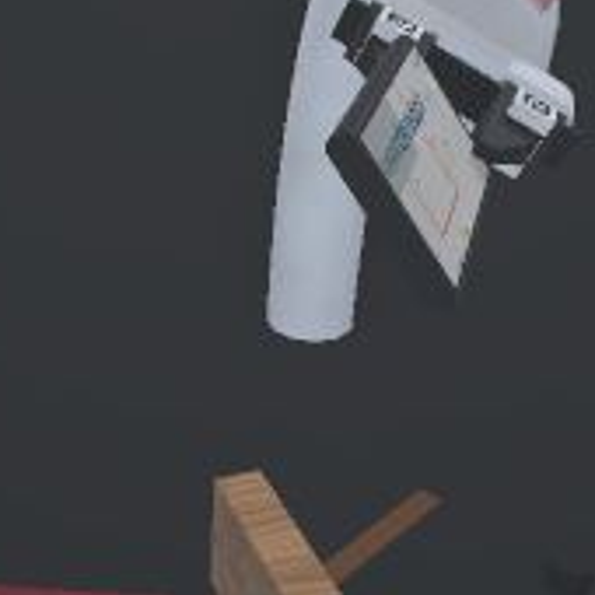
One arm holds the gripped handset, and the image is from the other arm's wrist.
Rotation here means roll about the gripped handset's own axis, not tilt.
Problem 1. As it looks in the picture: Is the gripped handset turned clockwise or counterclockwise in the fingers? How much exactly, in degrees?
28° clockwise
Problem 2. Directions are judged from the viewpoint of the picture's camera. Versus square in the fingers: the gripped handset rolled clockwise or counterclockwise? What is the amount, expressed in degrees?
28° clockwise
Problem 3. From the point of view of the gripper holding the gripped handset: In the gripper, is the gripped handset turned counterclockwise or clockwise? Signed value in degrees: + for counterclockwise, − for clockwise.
28
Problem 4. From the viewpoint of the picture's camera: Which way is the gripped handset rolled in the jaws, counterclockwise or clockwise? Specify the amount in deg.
28° clockwise
